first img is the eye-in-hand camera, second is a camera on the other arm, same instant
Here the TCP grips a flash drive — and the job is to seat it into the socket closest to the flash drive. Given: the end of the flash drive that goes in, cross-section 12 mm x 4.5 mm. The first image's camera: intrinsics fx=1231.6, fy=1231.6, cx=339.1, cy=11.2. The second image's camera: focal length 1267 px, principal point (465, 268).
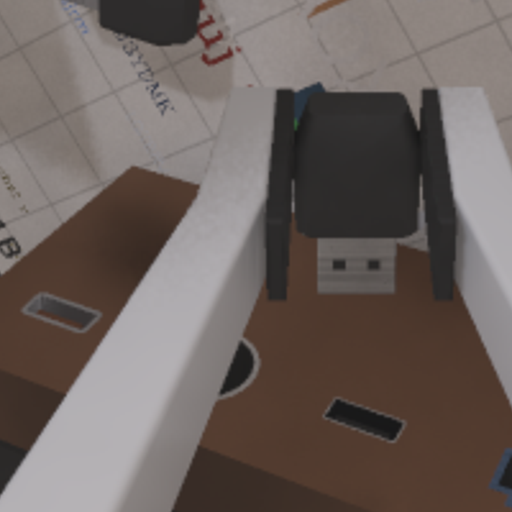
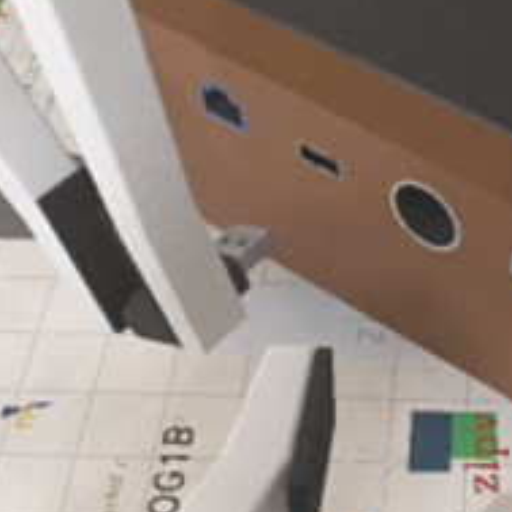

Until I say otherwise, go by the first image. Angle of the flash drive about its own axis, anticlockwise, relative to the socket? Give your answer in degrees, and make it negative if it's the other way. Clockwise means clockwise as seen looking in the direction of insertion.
25
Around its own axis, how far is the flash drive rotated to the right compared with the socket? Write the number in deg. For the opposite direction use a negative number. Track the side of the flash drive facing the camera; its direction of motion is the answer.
25
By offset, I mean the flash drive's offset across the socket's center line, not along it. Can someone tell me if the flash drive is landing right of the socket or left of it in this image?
It's landing left of it.
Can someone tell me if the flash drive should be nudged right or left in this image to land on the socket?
It should be nudged right.
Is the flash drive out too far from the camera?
Yes
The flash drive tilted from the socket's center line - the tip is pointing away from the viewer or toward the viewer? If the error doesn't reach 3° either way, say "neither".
neither
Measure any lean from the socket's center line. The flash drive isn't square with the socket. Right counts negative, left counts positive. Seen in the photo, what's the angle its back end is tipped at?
2°
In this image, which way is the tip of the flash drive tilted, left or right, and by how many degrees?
Right, 2 degrees
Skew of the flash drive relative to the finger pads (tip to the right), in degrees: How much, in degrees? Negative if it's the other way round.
0
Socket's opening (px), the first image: (364, 419)
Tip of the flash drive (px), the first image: (356, 285)
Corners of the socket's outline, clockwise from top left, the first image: (336, 398), (404, 422), (393, 441), (324, 417)
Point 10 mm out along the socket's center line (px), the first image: (367, 371)
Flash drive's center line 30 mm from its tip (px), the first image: (357, 118)
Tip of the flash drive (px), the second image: (256, 234)
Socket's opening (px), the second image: (319, 159)
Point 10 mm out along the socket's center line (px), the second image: (290, 185)
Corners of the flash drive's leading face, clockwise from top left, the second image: (233, 223), (270, 228), (278, 245), (242, 240)
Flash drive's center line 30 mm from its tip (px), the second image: (157, 320)
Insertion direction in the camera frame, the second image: [0.59, -0.60, 0.54]
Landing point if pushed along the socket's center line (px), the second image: (330, 169)
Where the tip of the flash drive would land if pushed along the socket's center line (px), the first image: (350, 408)
